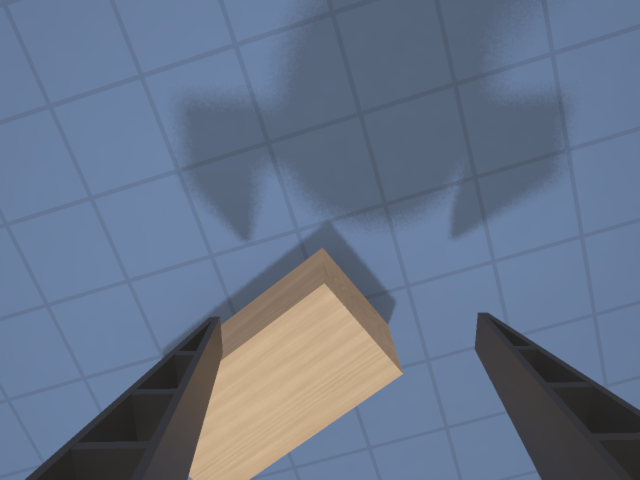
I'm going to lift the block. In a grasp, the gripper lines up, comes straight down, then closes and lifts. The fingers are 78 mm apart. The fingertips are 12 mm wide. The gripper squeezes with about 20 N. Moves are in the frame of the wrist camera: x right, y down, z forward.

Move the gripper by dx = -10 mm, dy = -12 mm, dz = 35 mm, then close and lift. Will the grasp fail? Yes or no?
Yes

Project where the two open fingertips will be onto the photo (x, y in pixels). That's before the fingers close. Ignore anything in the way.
[211, 284] and [420, 281]

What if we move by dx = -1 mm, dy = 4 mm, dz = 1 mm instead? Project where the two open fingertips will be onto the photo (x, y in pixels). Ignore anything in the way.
[218, 348] and [471, 344]

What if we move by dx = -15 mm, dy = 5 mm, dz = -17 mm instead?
[154, 363] and [439, 358]

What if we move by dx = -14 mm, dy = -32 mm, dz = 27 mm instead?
[196, 232] and [414, 229]

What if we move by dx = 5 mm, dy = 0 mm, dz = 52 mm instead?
[258, 311] and [450, 308]

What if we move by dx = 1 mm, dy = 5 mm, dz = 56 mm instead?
[248, 322] and [437, 319]

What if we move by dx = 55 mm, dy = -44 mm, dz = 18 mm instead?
[393, 195] and [620, 192]
